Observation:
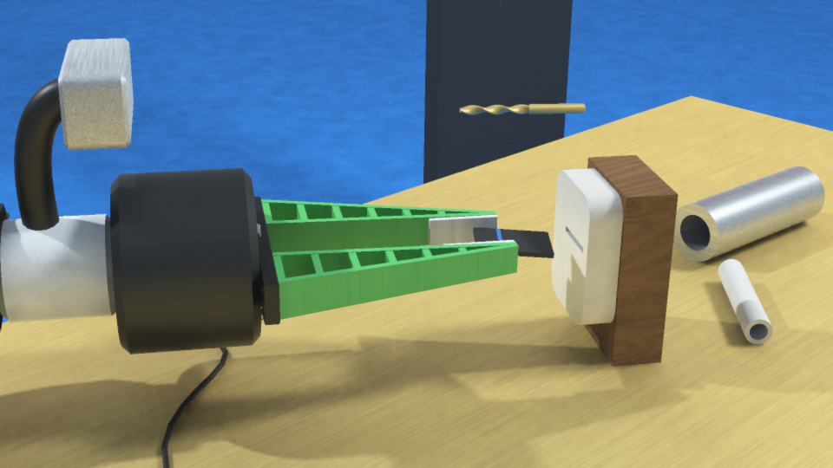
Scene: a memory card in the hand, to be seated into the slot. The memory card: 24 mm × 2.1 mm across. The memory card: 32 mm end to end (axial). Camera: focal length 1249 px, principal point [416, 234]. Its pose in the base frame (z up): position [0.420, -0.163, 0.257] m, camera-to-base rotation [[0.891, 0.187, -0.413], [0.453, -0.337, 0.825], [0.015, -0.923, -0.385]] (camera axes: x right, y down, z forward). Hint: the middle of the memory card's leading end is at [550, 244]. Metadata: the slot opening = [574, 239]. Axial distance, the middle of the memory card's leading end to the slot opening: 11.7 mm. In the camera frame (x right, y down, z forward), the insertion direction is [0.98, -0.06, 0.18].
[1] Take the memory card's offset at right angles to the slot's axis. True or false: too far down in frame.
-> True

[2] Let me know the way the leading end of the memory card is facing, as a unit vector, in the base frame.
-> [0.88, 0.46, -0.06]

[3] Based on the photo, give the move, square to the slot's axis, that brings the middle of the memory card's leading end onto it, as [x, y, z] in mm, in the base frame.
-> [-3.0, 3.9, -0.2]

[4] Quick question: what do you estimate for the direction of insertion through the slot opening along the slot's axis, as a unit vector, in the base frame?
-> [0.79, 0.61, 0.00]

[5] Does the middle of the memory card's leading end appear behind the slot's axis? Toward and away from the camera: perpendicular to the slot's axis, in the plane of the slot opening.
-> no

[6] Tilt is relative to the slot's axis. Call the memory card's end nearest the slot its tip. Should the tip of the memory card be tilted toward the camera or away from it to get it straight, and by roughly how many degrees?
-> Away from the camera, 8°

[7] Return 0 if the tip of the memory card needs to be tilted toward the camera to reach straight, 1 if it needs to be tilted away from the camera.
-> 1

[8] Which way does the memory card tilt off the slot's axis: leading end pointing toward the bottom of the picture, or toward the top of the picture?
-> down

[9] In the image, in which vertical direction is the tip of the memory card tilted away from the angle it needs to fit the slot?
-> Down

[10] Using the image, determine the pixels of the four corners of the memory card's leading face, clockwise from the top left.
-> [548, 231], [554, 253], [553, 258], [547, 236]

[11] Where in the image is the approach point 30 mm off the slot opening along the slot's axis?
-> [505, 243]

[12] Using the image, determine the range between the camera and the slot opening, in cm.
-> 53.4 cm

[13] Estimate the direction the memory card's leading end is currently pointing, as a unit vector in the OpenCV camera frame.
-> [1.00, 0.06, 0.04]

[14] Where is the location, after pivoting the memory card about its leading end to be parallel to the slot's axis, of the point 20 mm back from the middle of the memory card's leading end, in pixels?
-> [504, 247]

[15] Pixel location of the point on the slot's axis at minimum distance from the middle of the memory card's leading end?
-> [547, 240]
